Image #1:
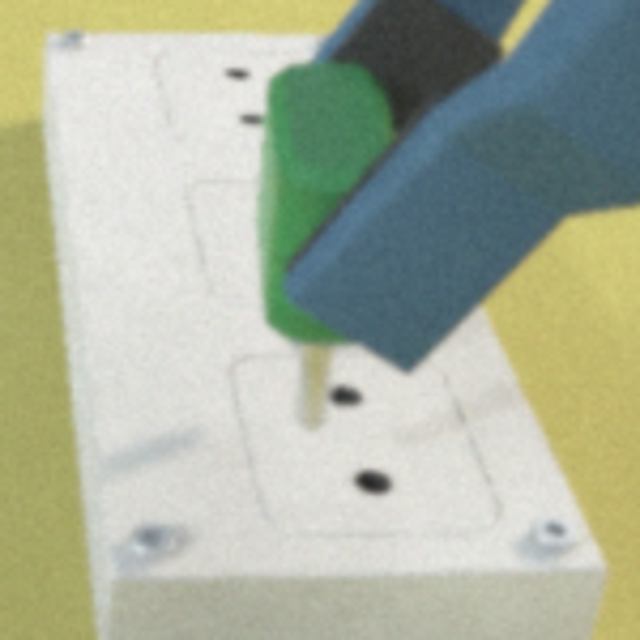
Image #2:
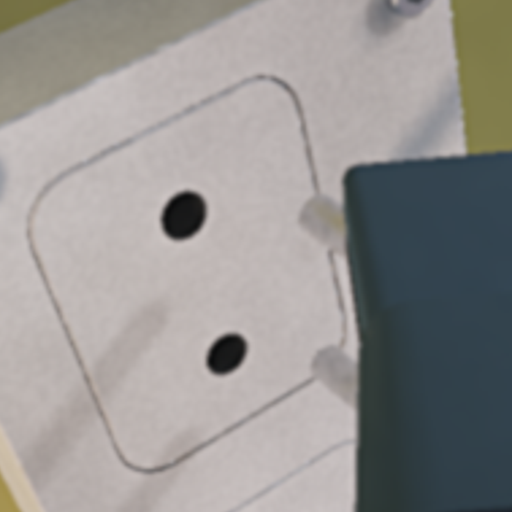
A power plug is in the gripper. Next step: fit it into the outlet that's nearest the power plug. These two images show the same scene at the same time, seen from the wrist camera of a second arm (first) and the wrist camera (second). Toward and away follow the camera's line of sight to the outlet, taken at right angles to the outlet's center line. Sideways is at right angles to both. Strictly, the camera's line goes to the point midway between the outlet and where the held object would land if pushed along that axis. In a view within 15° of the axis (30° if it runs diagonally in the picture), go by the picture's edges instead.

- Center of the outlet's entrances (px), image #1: [358, 437]
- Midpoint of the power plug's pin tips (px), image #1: [304, 382]
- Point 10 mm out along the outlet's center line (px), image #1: [367, 380]
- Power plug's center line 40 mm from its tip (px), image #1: [332, 118]
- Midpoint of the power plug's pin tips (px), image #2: [318, 290]
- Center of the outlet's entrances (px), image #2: [206, 288]
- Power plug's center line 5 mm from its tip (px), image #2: [347, 311]
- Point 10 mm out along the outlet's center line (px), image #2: [255, 327]
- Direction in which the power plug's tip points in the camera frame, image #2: [-0.56, -0.51, 0.65]
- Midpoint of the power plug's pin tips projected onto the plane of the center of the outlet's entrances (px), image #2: [271, 256]
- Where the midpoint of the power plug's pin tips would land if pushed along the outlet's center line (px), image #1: [297, 436]
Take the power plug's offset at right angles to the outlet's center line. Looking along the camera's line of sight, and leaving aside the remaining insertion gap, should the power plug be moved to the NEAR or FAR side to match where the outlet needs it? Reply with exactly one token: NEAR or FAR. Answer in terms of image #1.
FAR
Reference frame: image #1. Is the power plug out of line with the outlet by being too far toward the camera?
Yes
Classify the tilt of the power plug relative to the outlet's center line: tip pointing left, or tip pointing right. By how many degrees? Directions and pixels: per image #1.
Right, 1 degree
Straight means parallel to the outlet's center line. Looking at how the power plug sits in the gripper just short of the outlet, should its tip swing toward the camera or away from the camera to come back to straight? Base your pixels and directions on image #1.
Its tip should swing 2° away from the camera.
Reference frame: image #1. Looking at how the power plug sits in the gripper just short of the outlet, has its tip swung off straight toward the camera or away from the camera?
Its tip has swung 2° toward the camera.
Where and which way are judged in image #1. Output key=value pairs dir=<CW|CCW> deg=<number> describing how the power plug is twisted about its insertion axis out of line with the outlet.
dir=CW deg=7
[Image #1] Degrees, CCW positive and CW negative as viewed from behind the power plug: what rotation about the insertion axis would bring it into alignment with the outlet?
7°
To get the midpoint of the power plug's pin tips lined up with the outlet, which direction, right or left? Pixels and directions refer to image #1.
Right
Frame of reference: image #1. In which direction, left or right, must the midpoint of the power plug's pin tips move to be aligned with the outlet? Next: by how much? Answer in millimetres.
Right, 8.3 mm
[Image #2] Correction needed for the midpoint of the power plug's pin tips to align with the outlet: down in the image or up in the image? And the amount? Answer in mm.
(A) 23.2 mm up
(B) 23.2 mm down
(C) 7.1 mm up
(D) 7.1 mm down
D
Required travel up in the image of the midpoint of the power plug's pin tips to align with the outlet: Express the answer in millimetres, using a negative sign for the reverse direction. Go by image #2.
-7.1
